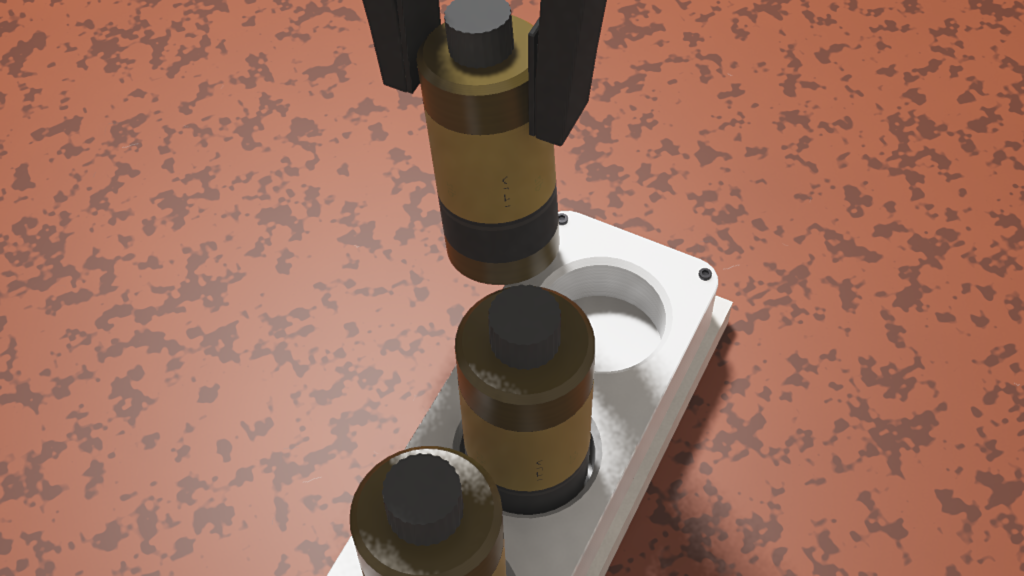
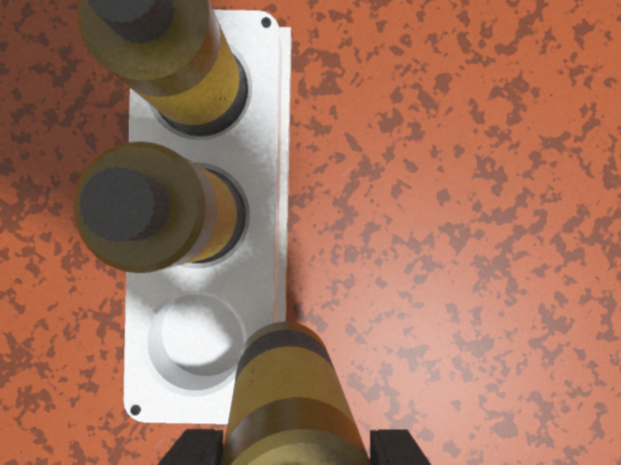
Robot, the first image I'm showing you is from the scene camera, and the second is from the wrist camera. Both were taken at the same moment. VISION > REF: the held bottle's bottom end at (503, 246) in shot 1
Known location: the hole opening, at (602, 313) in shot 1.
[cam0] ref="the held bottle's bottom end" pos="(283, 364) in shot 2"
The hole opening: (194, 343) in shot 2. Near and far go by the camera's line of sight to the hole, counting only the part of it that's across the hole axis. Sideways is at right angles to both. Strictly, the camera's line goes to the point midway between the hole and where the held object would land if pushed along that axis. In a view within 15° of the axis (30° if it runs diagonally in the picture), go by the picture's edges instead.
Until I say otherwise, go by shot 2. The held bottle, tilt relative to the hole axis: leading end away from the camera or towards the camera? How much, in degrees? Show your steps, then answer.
Leading end at (283, 364)
50 mm back along its center line: (290, 432)
If it were straight, that would be at (273, 418)
The difference has a component of 4.5 px away from the camera
At about 3.41 px/mm, that's 4.5 / 3.41 = 1.3 mm
Its back end leans asin(1.3 / 50) = 1° that way, so its leading end points towards the camera
Answer: towards, 1°

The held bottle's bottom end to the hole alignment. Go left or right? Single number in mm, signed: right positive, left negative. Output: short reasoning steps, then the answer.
Leading end at (283, 364), hole at (194, 343)
Gap along the axis ≈ 5.8 mm
Pushed straight in, it lands at (284, 359)
Its miss has a component of 86.3 px right
Scale that way ≈ 2.35 px/mm
Offset = 86.3 / 2.35 = 36.7 mm
Answer: -36.7

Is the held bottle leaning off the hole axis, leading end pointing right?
no
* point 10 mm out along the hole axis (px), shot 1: (603, 295)
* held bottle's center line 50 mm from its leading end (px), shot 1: (490, 132)
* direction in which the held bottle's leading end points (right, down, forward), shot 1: [0.07, 0.67, 0.74]
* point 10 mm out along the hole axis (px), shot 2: (187, 350)
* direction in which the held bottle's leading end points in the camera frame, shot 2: [-0.10, -0.09, 0.99]
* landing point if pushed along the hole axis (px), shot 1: (504, 257)

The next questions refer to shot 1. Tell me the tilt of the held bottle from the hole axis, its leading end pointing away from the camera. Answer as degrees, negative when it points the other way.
-7

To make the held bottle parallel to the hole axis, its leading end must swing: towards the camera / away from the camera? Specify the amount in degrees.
away, 7°

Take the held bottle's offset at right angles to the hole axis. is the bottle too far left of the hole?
yes
